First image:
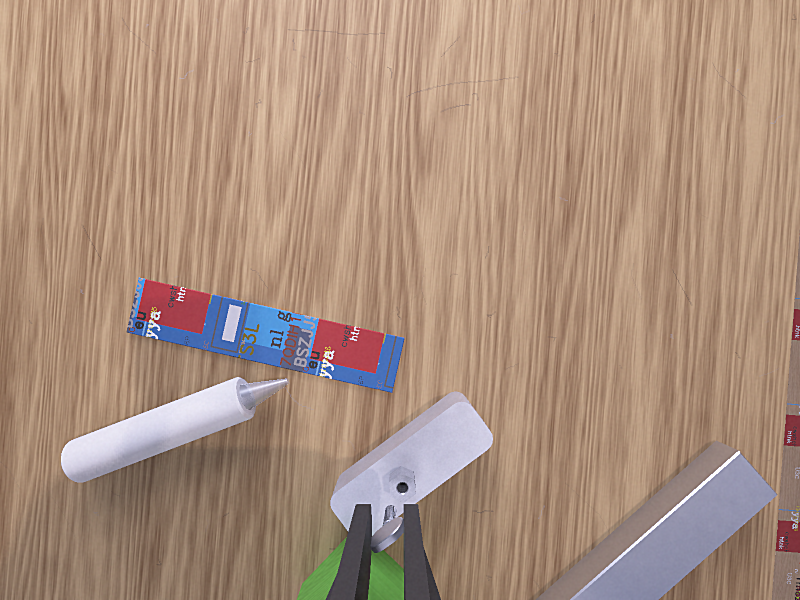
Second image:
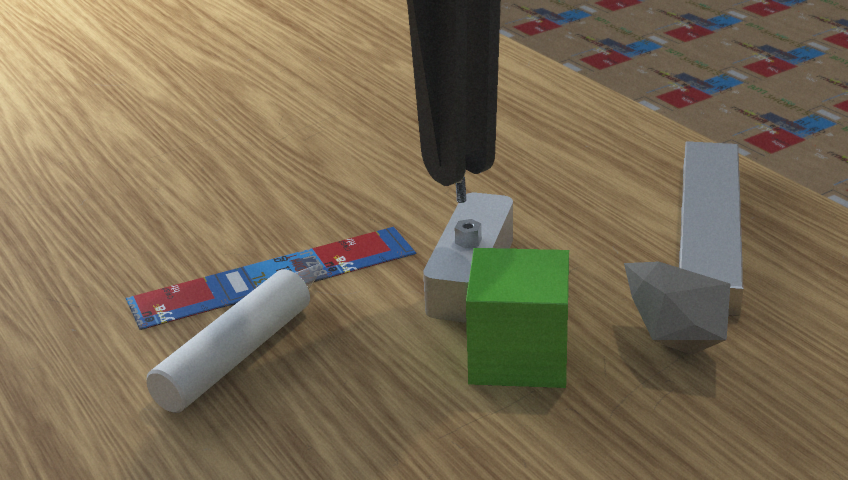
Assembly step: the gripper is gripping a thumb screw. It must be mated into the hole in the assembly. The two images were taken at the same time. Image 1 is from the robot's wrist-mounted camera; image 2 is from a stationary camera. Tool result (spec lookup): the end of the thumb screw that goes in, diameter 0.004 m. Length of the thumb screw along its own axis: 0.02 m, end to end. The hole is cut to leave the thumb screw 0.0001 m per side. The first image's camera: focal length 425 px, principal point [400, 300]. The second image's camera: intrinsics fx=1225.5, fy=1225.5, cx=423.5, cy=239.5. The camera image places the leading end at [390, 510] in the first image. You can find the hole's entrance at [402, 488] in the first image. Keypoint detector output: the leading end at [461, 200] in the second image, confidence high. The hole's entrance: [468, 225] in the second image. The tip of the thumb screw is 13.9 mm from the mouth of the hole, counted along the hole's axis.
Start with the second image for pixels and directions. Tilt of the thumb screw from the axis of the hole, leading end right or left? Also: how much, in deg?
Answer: 1.8° right

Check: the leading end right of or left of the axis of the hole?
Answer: left

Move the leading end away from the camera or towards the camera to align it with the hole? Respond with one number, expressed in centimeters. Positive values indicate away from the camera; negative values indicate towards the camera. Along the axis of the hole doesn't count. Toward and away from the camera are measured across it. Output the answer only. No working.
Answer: 0.38

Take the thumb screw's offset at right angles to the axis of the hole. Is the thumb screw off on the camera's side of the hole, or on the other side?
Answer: the camera's side

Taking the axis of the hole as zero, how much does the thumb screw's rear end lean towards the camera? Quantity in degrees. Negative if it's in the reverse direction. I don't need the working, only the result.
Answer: 2.5

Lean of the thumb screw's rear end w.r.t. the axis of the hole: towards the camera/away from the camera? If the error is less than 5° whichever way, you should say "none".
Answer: none
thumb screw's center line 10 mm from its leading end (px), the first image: [388, 525]
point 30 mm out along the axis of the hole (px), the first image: [403, 530]
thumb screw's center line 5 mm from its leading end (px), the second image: [460, 190]
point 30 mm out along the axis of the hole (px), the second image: [466, 160]
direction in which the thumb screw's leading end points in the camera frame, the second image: [0.07, 0.83, 0.56]
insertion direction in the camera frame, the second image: [0.04, 0.85, 0.52]
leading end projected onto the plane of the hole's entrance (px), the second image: [462, 230]
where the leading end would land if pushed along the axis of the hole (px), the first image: [391, 492]

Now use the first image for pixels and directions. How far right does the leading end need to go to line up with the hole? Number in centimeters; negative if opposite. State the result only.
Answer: 0.41

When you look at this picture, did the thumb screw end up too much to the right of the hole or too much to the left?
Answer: left
